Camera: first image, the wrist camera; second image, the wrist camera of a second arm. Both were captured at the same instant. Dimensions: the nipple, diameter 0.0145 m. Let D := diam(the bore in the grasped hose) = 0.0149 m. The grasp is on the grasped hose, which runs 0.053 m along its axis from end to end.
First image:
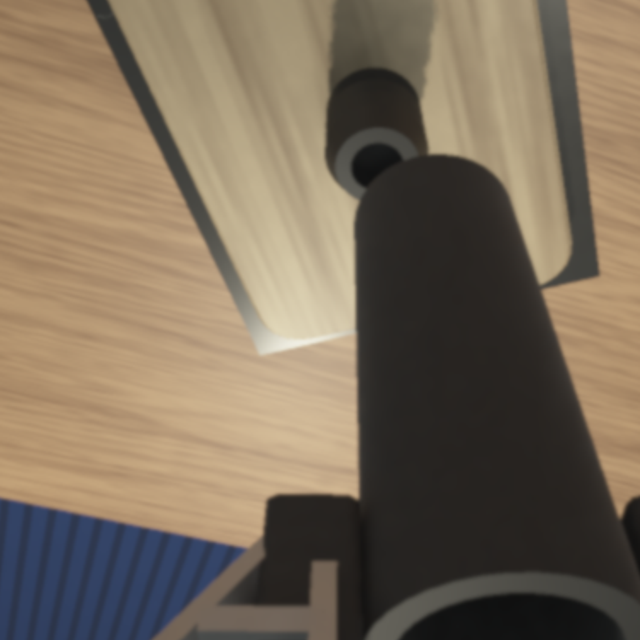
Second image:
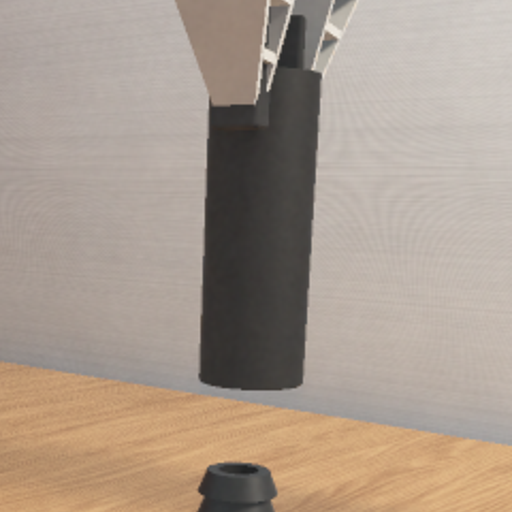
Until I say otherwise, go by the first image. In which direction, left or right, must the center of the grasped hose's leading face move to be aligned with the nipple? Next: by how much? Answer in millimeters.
Left, 6.0 mm
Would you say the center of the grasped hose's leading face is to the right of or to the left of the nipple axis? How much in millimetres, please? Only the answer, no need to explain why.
Right, 6.0 mm
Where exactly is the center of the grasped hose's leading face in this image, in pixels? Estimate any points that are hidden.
(432, 224)
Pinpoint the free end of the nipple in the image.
(377, 167)
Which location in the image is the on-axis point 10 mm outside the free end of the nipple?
(380, 205)
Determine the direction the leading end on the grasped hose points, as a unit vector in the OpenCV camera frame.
[0.01, -0.61, 0.79]
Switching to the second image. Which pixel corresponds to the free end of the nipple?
(238, 469)
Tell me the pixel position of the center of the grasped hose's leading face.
(250, 381)
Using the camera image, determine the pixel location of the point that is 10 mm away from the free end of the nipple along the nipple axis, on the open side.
(241, 414)
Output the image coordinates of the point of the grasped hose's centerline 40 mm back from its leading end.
(261, 151)
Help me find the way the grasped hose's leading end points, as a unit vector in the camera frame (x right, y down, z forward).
[-0.02, 0.97, 0.25]
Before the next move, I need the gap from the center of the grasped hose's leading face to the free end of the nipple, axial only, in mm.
15.0 mm
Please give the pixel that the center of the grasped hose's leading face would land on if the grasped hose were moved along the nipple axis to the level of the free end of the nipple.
(246, 462)
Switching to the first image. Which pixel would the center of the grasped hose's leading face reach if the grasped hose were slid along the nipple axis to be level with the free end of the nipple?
(422, 165)
